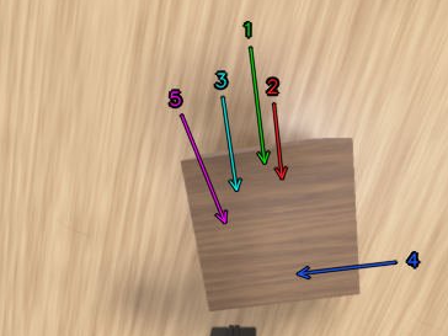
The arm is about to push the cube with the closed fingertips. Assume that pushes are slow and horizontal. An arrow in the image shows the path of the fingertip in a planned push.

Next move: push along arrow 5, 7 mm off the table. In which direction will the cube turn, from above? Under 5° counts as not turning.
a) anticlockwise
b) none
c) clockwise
a
